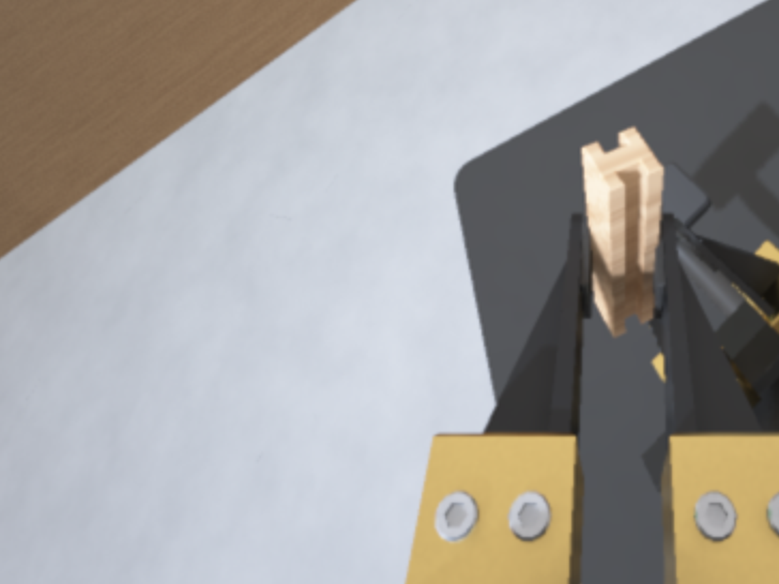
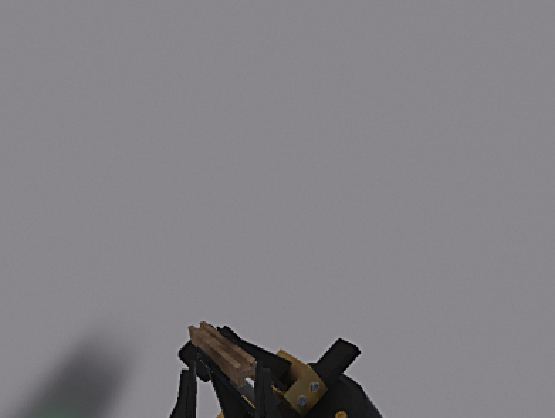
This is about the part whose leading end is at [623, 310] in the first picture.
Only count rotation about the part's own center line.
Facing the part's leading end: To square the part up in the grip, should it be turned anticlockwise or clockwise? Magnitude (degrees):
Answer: 27.4° anticlockwise
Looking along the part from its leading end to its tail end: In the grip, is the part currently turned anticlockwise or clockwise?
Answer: Clockwise
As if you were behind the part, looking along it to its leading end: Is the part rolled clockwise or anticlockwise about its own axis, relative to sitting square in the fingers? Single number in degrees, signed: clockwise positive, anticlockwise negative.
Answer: -27.4
